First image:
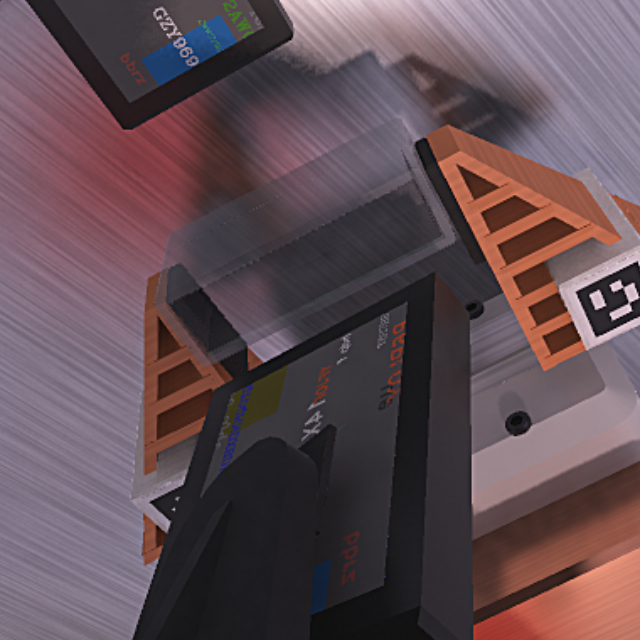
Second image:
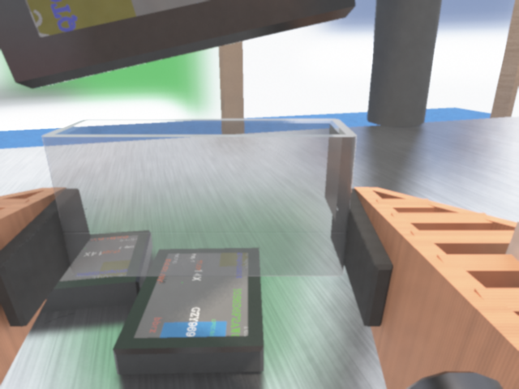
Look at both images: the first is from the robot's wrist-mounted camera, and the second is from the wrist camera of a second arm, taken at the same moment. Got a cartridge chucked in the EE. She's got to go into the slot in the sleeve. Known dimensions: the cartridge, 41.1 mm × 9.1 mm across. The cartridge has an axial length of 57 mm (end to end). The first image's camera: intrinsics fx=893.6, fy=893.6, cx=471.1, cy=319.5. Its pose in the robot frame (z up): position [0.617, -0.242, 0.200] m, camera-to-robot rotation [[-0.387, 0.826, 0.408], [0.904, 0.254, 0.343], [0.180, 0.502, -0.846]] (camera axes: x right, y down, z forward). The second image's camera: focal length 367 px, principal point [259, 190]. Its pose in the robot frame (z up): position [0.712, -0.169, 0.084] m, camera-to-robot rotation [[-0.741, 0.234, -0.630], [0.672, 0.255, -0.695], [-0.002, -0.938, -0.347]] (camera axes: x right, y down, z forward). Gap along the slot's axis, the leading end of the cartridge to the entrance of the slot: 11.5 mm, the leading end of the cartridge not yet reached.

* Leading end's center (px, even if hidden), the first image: [339, 348]
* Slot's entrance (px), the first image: [307, 271]
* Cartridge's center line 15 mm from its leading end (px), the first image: [327, 417]
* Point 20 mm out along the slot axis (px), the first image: [312, 339]
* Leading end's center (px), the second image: [193, 52]
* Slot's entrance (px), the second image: [205, 126]
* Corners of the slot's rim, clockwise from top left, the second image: [58, 133], [89, 120], [329, 120], [342, 133]
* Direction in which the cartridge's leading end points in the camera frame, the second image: [0.21, 0.91, 0.37]
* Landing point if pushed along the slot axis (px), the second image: [198, 138]
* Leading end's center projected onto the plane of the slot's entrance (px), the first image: [334, 310]

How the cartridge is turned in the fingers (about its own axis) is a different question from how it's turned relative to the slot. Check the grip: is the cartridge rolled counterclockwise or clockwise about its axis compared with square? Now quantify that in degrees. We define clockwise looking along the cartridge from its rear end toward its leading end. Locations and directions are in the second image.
Clockwise, 13 degrees

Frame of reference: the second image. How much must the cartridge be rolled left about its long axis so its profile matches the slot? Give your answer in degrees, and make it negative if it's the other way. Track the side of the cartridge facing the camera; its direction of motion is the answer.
8

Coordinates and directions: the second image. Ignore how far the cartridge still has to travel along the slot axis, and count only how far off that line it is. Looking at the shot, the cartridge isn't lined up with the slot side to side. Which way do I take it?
Right

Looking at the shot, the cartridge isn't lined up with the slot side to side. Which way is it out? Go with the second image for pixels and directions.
Left

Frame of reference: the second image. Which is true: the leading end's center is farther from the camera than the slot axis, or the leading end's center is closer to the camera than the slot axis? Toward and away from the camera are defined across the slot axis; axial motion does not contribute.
Closer

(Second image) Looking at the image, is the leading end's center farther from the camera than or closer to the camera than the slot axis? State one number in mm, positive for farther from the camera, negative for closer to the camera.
-8.3

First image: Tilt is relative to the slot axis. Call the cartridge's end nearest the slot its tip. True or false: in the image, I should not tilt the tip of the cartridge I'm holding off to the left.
False

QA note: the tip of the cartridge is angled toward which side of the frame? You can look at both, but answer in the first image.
Right
